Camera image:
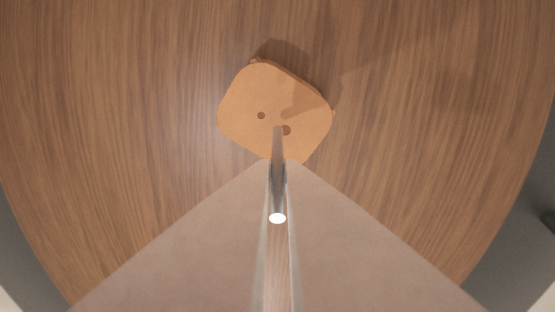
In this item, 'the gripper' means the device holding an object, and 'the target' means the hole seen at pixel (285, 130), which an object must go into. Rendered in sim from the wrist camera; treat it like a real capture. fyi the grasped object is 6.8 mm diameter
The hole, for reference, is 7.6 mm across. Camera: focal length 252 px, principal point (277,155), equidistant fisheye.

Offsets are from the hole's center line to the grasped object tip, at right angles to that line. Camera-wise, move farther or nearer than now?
Farther

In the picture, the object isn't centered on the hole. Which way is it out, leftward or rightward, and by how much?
Leftward, 5.1 mm

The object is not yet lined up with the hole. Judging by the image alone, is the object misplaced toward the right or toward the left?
Toward the left

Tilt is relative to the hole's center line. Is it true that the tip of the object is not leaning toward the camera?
No

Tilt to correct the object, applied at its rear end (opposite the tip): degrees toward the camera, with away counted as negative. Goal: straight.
13°

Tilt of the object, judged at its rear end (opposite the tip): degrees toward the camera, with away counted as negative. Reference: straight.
-13°
